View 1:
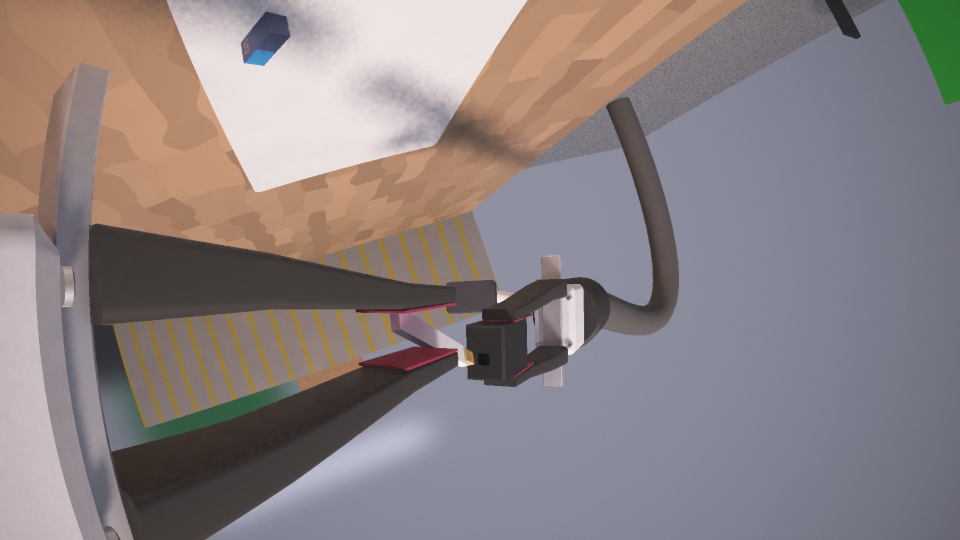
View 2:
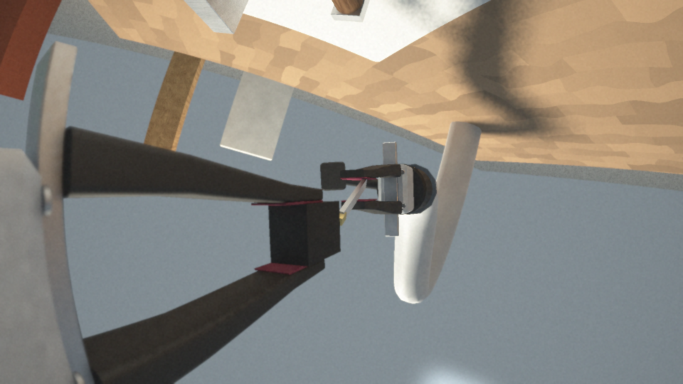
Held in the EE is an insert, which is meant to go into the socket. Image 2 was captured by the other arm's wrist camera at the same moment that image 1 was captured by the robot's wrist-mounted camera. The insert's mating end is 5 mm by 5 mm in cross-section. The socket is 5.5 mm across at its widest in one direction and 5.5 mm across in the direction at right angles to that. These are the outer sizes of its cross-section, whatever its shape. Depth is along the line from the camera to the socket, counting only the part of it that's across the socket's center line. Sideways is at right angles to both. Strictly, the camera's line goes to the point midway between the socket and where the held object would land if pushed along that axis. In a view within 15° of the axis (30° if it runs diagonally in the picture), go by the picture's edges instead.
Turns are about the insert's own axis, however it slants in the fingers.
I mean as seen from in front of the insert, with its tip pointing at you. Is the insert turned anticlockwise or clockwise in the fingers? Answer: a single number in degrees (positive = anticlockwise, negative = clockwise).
-16.4
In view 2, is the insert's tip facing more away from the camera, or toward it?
Toward
